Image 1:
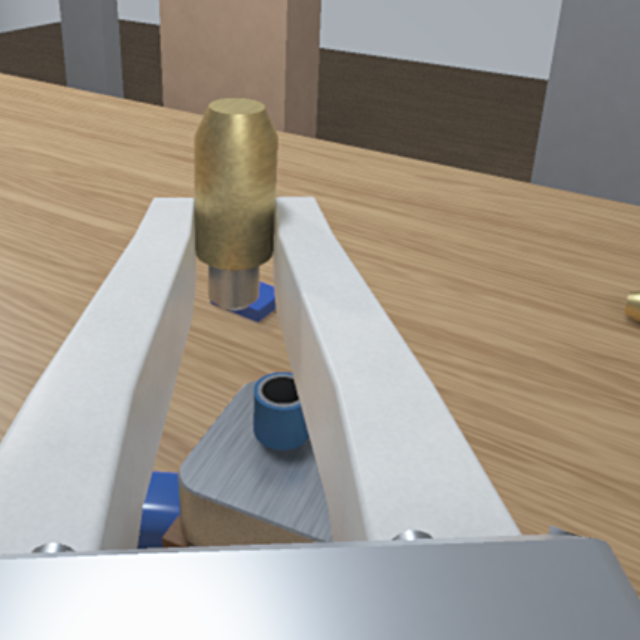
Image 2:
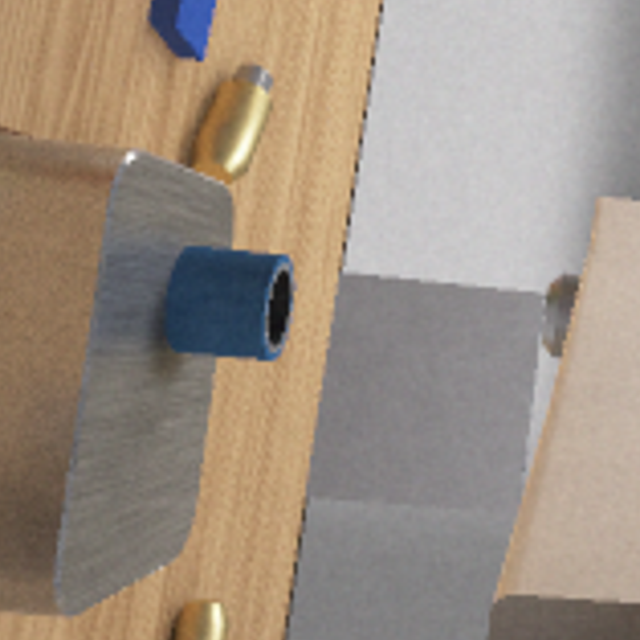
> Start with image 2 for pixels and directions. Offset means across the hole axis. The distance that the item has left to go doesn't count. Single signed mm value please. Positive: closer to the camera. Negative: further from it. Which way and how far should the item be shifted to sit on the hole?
-25.3
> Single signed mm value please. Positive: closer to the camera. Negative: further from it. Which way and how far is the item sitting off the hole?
25.3
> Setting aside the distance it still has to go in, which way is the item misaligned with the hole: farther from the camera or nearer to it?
Nearer
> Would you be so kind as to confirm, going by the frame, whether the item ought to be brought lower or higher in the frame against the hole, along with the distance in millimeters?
Lower, 3.4 mm
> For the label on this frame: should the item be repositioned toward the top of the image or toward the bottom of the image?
Bottom
